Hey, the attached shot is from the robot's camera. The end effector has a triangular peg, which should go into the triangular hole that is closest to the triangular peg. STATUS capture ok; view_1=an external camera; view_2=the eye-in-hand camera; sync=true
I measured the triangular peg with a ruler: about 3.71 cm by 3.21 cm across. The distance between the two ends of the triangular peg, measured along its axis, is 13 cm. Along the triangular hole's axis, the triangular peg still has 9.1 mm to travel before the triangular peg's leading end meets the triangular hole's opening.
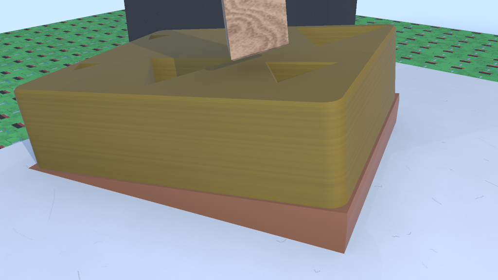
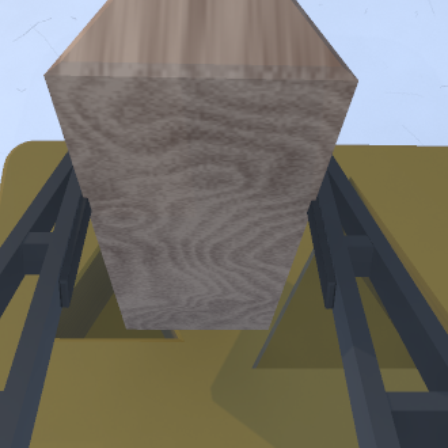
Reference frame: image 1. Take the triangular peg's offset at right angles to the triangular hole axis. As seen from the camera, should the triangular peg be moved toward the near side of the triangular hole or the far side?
near
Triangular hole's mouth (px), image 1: [293, 68]
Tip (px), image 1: [249, 51]
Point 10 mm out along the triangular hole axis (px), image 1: [291, 49]
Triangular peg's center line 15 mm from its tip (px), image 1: [246, 22]
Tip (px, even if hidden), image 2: [198, 289]
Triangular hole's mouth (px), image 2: [112, 296]
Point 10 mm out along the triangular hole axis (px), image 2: [108, 286]
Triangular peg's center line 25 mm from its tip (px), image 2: [198, 260]
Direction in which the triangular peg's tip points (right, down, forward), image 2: [-0.04, 0.56, 0.83]
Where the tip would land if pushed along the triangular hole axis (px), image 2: [198, 298]
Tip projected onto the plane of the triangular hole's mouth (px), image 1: [251, 67]
